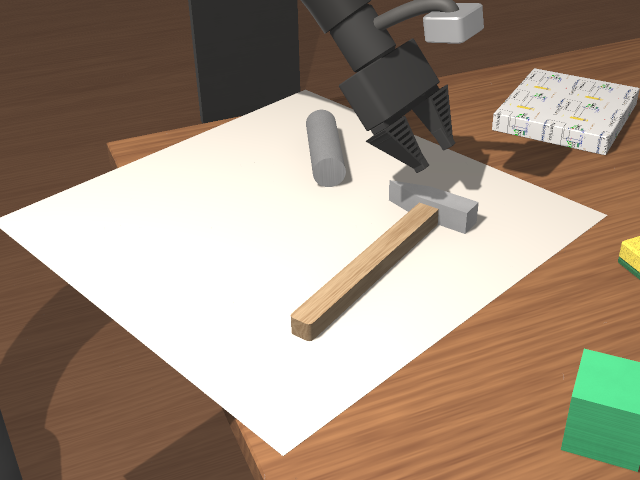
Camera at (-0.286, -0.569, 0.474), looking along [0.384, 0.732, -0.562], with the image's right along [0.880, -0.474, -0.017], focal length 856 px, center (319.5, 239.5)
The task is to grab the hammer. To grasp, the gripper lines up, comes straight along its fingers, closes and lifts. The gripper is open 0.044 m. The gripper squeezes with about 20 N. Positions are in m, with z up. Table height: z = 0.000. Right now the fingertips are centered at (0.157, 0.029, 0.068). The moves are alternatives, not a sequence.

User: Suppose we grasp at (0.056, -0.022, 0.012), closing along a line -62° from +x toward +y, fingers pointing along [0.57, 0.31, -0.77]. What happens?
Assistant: It swings in the fingers, since they grip too far from its center of mass.

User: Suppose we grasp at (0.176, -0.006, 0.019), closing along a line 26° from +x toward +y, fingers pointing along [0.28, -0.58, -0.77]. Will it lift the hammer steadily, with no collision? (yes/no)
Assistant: yes

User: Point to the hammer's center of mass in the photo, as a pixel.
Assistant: (429, 213)

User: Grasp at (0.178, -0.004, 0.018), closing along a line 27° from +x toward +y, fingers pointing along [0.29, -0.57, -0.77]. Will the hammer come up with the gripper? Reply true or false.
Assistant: true

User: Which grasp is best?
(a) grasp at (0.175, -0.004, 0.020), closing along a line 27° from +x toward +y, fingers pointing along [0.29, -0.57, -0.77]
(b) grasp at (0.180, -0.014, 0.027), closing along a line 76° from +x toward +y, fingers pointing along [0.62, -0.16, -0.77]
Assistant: (a)

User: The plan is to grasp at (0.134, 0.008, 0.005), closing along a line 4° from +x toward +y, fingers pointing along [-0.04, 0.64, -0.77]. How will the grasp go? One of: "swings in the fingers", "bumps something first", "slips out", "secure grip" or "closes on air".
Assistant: bumps something first

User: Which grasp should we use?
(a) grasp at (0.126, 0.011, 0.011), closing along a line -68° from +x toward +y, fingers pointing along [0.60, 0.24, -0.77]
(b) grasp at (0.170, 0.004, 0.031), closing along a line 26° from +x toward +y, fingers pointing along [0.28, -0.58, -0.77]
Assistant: (a)

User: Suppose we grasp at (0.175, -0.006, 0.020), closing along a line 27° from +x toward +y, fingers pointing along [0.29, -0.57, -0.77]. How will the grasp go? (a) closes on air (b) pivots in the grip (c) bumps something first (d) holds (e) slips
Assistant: d

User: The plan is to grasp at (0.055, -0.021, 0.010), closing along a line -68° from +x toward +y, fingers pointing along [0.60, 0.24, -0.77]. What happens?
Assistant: It swings in the fingers, since they grip too far from its center of mass.

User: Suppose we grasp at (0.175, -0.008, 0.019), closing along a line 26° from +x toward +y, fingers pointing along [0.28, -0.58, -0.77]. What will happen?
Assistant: It's held firmly, and lifts cleanly.
